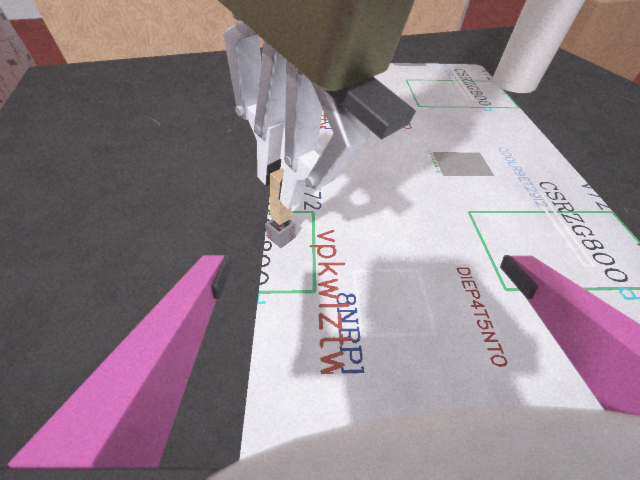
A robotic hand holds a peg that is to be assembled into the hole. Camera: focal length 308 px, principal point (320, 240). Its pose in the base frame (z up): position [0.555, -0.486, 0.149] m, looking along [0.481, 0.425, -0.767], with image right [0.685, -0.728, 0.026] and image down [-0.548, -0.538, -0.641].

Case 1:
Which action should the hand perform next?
Swing the peg's back end 5 degrees left, pivoting on its lower end. Roll it 3 degrees counterclockwise, as seen from its back end. Shift the peg 1 mm left. Then slide it straight in.
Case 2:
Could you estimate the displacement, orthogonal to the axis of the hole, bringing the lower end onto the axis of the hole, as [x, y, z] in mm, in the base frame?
[-0.4, 0.5, 0.0]
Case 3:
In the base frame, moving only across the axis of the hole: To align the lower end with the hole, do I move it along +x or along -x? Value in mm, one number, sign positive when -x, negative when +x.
0
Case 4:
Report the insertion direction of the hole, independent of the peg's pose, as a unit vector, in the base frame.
[0.00, 0.00, -1.00]
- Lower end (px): (280, 218)
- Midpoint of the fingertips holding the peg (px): (278, 189)
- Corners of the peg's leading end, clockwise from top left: (270, 217), (281, 211), (290, 219), (279, 225)
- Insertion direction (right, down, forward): [-0.03, 0.64, 0.77]
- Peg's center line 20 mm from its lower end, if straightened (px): (278, 194)
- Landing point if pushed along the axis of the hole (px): (281, 223)
